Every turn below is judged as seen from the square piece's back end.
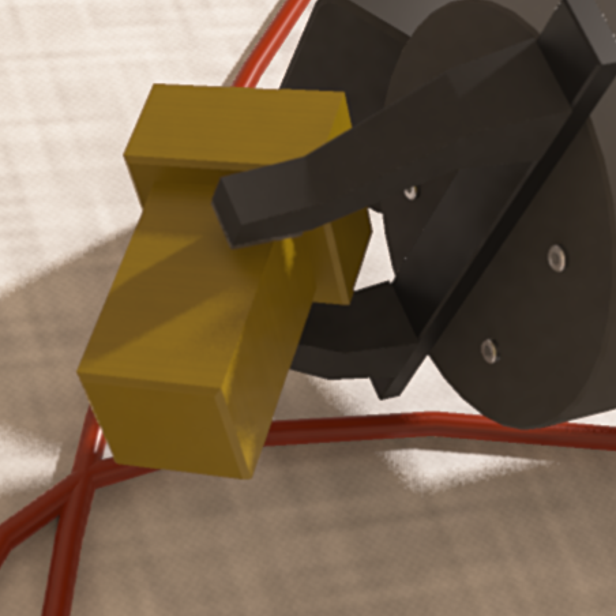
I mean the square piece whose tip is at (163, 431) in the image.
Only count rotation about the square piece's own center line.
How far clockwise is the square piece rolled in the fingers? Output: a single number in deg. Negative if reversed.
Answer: 27
